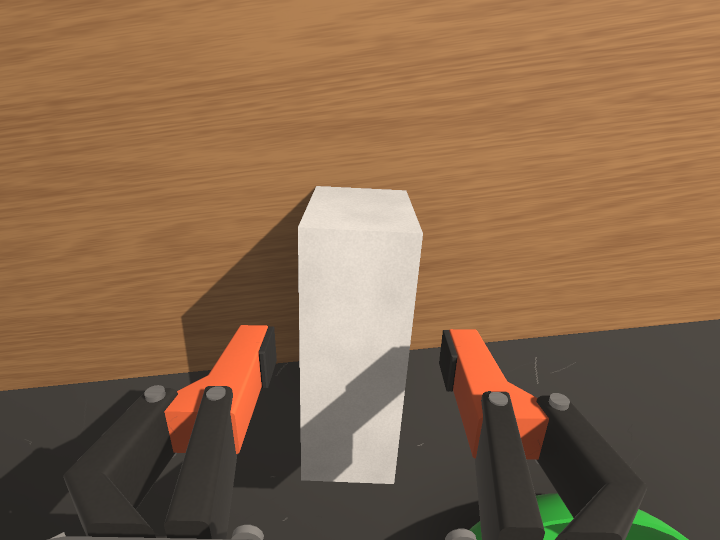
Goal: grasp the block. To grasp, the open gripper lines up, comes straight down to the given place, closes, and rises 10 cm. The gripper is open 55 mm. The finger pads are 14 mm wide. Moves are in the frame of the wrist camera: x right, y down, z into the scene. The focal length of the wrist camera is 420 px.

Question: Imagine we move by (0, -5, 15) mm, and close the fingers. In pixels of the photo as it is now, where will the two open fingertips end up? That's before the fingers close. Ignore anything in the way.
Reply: (282, 321) and (431, 324)

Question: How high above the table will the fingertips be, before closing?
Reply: 55 mm

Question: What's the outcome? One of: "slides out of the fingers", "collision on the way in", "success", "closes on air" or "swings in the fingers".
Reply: success

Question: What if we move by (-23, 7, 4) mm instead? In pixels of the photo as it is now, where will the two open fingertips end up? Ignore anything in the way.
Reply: (210, 360) and (370, 363)

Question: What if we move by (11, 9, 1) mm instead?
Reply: (310, 370) and (473, 373)
